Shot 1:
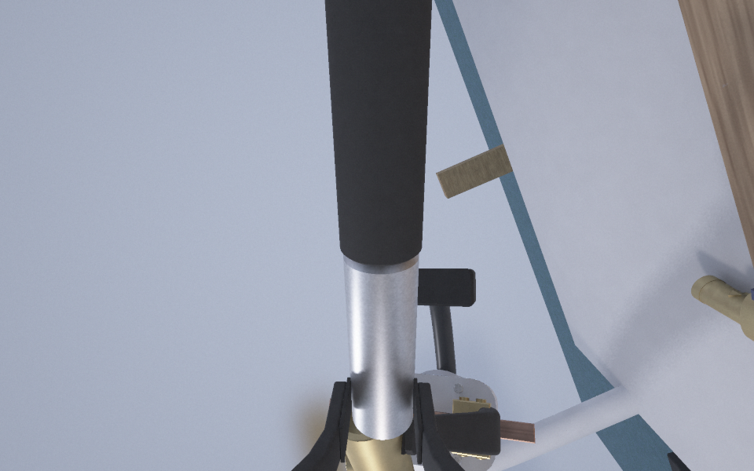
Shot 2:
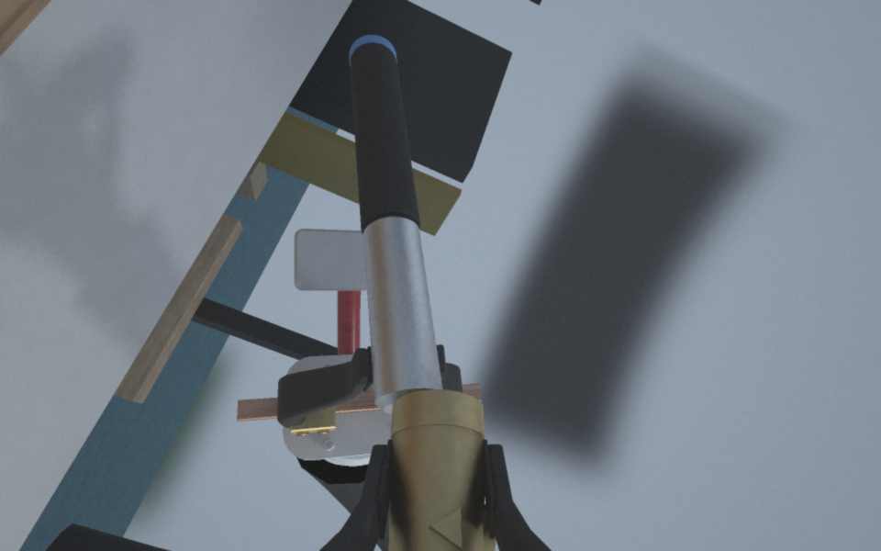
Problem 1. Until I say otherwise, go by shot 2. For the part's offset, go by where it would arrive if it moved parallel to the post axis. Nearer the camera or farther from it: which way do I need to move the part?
Farther from it.
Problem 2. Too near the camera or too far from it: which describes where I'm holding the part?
Too near the camera.
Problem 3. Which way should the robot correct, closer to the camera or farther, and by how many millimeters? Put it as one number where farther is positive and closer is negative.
+4.2 mm
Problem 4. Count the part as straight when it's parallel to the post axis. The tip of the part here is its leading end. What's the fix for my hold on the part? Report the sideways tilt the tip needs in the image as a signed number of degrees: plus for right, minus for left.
-8°
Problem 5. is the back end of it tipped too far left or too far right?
left
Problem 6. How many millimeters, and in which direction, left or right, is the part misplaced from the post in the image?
6.8 mm, right
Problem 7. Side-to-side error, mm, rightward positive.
6.8 mm
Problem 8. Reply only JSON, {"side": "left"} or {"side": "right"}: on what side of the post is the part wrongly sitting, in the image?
{"side": "right"}
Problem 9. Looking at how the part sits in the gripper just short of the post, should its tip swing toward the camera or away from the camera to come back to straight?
Its tip should swing 8° toward the camera.
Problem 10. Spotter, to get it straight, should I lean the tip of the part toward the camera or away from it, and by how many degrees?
Toward the camera, 8°
